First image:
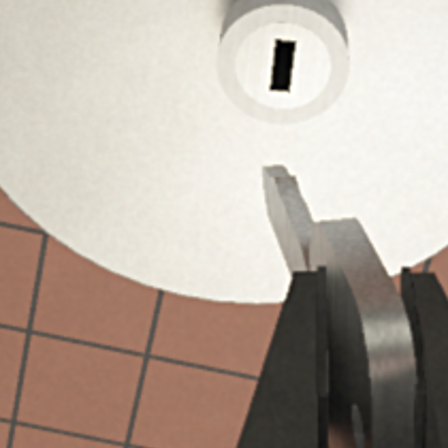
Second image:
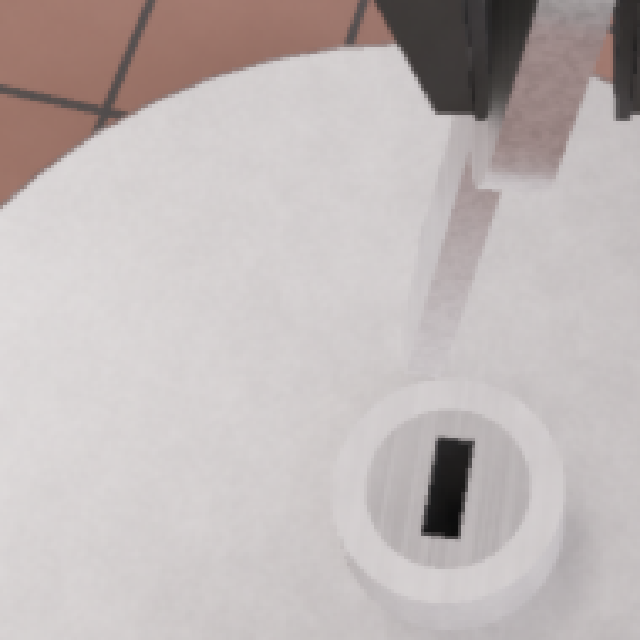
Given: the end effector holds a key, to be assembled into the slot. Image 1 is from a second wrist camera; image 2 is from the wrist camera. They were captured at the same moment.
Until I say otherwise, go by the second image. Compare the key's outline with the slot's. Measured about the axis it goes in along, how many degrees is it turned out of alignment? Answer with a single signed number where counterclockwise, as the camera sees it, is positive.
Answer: +7 degrees
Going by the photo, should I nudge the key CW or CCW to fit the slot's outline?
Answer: Nudge it 7° CW.
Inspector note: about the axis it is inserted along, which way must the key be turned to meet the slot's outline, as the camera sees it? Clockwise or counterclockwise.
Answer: clockwise
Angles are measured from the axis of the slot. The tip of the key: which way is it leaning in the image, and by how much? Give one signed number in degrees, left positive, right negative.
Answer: 13°
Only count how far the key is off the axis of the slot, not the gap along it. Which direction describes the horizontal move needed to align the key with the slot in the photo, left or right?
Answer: Right
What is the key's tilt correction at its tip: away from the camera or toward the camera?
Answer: The tip needs 6° away from the camera.
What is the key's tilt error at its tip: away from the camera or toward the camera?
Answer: The tip is off by 6° toward the camera.
